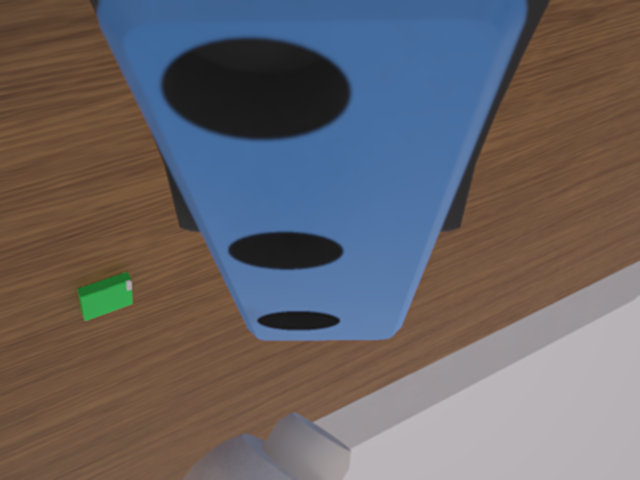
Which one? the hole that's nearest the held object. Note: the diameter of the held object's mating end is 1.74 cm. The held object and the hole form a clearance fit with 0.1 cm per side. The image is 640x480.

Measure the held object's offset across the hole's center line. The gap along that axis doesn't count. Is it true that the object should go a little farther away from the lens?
Yes
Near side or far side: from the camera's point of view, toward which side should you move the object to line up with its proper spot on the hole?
Far side
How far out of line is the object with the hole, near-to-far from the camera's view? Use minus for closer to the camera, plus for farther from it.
-10 mm
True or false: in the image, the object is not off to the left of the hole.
True
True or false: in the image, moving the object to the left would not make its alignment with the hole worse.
True
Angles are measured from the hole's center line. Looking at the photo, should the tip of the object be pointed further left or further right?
It should be pointed further left.
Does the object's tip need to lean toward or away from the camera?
It needs to lean away from the camera.
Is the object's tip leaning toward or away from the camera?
It's leaning toward the camera.
